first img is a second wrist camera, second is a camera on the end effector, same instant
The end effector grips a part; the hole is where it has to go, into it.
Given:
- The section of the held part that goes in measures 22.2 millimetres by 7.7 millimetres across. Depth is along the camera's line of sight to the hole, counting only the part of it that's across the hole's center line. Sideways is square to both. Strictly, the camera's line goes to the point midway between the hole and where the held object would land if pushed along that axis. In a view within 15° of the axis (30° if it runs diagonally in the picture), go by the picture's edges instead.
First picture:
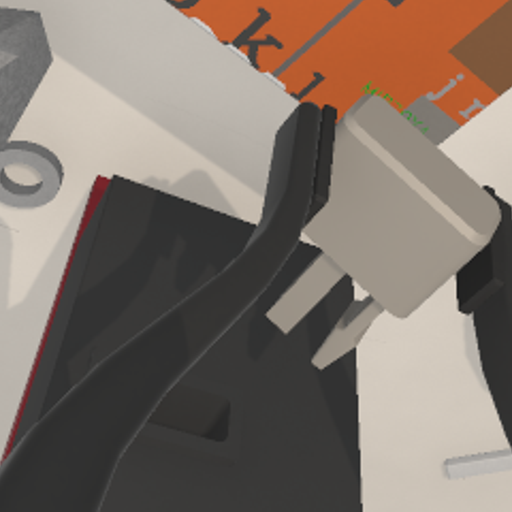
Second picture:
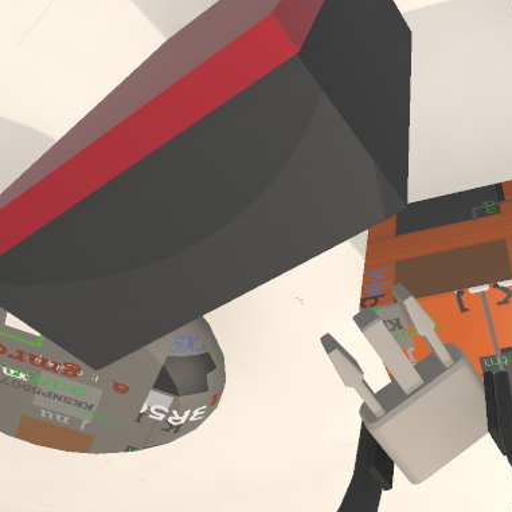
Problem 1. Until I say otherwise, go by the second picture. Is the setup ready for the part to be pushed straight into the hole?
Not yet. Swing the part's back end 6.6° right and 4.8° farther from the camera, pivoting on its tip. Twist it 27.5° counterclockwise, as seen from its back end. Move the part 7.4 mm right and 6.0 mm closer to the camera. Then slide it straight in.
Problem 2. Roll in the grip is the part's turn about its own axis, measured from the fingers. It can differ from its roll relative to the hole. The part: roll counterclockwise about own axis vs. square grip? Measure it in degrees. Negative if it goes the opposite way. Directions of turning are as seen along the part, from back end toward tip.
-26.1
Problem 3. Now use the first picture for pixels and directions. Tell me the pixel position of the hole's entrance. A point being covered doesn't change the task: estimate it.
(166, 402)
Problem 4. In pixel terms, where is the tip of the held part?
(286, 311)
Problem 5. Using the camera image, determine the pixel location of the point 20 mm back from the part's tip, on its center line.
(350, 243)
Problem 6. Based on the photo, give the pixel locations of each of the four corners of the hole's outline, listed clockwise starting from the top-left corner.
(105, 361), (231, 398), (226, 444), (94, 407)
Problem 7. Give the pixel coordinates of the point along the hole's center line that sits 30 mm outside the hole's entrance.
(240, 287)
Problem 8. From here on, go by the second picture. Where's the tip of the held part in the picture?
(365, 317)
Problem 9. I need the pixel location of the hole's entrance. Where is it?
(318, 202)
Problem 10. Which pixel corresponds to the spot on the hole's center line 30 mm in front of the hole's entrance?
(414, 315)
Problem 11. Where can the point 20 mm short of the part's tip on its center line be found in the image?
(412, 384)
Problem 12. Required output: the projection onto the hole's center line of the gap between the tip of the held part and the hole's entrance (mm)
26.5
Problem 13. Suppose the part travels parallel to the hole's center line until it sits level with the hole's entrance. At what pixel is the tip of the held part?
(276, 221)
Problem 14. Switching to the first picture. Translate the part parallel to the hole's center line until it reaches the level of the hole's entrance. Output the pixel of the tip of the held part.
(218, 408)
